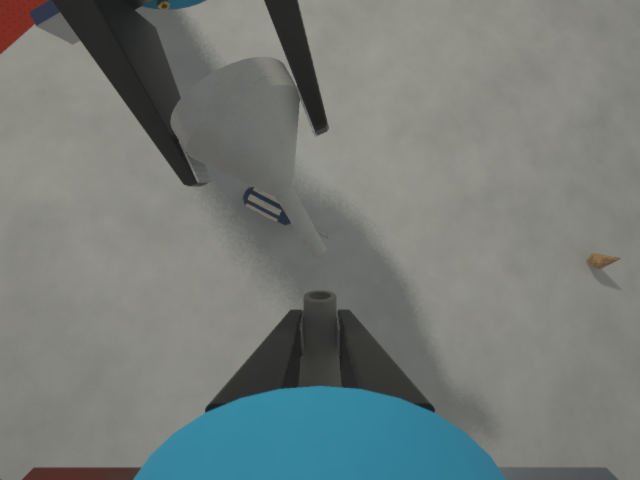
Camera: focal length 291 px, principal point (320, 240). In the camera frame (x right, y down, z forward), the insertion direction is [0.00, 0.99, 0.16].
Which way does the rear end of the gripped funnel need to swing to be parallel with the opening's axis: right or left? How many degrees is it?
Right, 30°

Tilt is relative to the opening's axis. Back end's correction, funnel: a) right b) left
a
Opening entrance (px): (320, 295)
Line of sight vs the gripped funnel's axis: 82°
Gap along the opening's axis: 17.9 mm
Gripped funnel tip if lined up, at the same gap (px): (320, 253)
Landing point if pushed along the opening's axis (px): (319, 295)
